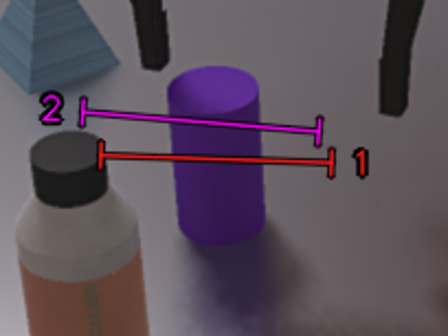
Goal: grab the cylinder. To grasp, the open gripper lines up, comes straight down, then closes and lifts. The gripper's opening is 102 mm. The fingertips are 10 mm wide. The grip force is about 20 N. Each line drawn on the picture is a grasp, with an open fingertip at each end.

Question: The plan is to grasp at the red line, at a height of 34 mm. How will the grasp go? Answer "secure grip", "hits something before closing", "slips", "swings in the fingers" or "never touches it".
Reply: secure grip
